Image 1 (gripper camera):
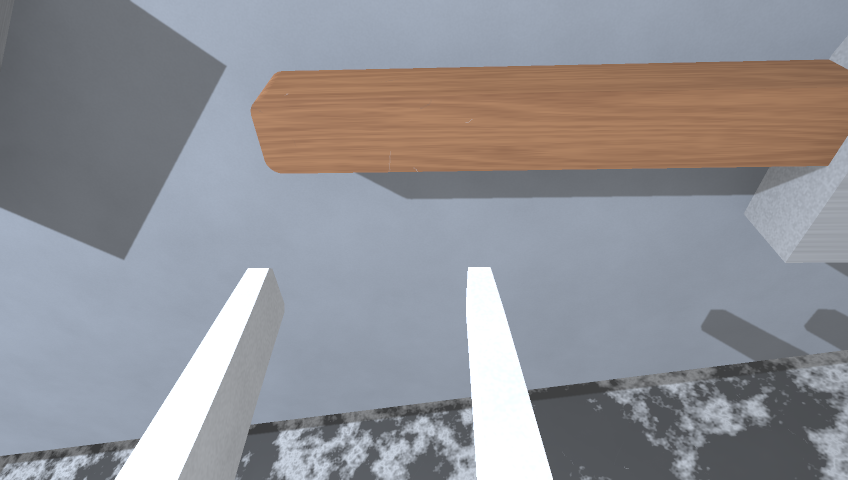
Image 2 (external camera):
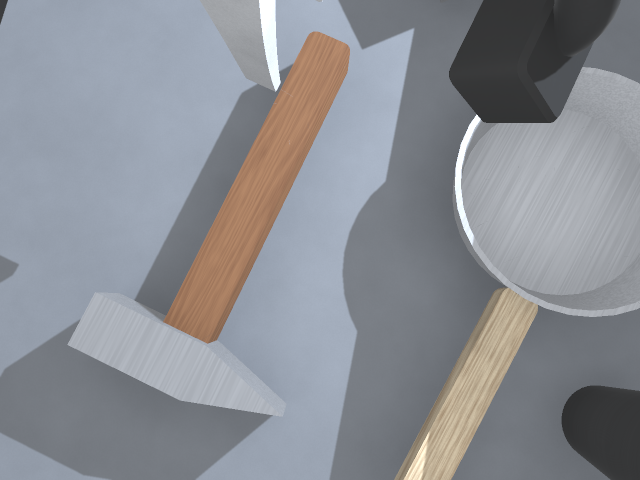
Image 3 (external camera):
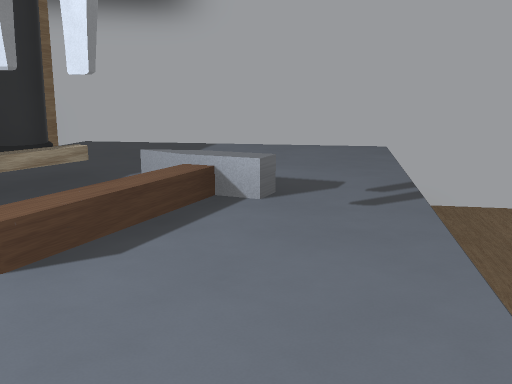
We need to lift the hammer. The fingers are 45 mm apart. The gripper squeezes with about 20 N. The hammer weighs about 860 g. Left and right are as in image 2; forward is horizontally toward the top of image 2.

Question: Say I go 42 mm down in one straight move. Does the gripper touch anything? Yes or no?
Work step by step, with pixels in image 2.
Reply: Path of the gripper's tip: (287, 36) to (292, 79)
Height above the table: 90 mm to 48 mm
Nothing is in the way.
Answer: No
